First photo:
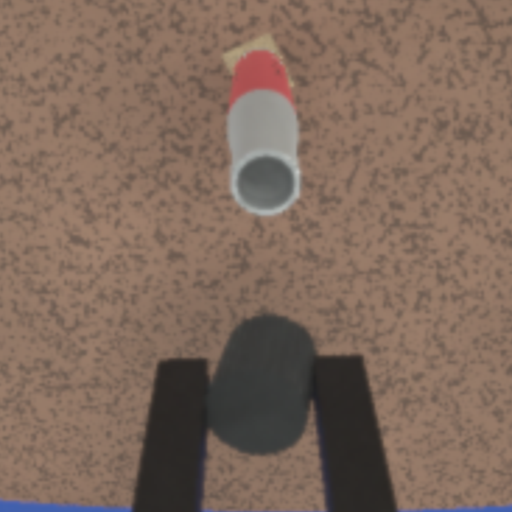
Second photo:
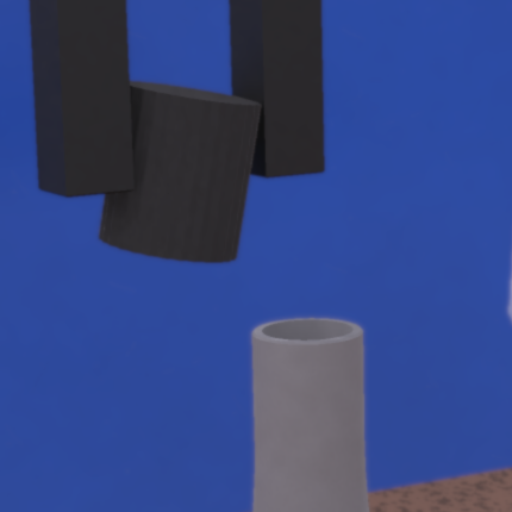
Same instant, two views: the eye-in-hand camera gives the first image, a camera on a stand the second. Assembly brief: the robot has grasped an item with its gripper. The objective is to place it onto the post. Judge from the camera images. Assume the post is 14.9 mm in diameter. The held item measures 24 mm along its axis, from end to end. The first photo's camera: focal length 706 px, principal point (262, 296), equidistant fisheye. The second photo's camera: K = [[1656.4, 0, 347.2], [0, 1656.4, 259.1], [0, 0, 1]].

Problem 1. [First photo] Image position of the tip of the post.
(265, 183)
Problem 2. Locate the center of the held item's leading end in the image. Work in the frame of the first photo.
(271, 355)
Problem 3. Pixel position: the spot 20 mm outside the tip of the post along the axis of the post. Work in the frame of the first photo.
(268, 221)
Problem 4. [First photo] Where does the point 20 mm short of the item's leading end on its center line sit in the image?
(258, 403)
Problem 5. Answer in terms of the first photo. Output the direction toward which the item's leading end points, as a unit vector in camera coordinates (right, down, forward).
[0.15, -0.42, 0.90]
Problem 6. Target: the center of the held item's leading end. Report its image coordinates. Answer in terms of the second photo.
(167, 247)
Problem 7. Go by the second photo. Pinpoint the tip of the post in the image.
(307, 329)
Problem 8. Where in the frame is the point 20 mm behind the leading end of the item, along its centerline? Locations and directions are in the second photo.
(187, 117)
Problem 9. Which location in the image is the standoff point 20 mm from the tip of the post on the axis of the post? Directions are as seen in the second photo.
(304, 181)
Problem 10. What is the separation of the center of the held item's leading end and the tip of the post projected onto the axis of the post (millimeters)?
6 mm
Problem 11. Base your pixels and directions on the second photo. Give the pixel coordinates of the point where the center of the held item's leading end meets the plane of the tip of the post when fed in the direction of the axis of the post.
(169, 283)
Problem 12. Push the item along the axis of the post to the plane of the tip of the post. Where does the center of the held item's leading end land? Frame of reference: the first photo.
(270, 341)
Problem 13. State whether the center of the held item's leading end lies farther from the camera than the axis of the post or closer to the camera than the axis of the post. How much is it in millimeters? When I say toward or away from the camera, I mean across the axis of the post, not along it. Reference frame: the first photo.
farther, 39 mm
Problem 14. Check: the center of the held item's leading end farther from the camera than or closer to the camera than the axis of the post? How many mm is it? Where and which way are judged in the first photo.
farther, 39 mm
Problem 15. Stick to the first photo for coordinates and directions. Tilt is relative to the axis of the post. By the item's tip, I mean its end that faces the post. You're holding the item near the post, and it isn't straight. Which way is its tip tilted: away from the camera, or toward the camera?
away
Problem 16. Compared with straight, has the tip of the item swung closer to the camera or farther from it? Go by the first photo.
farther
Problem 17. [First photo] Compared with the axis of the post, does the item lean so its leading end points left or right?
right
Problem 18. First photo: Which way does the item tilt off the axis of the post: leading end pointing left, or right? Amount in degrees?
right, 9°
